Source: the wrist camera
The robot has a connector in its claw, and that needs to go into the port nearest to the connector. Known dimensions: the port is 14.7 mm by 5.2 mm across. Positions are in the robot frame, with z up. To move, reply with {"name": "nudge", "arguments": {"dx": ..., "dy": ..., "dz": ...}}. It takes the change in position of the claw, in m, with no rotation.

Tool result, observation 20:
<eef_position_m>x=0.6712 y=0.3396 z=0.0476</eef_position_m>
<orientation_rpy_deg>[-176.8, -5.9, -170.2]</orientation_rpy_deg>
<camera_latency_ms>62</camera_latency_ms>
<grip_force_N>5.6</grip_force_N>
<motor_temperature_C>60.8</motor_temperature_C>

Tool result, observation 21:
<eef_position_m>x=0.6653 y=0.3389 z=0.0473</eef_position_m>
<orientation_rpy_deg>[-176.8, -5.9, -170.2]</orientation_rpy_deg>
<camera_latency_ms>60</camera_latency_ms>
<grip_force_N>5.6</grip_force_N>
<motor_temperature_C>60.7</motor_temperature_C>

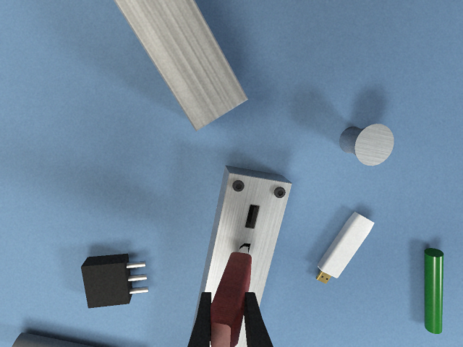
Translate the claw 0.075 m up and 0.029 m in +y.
{"name": "nudge", "arguments": {"dx": 0.0000, "dy": 0.0290, "dz": 0.0750}}
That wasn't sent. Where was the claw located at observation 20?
x=0.6712 y=0.3396 z=0.0476
